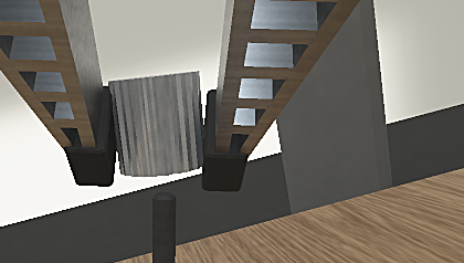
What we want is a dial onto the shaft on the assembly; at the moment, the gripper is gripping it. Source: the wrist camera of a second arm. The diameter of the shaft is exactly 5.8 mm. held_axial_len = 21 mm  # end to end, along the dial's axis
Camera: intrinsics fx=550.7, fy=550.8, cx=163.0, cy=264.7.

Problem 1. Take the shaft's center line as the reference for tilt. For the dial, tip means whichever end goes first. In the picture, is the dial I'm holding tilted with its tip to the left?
No

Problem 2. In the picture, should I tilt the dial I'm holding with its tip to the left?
Yes
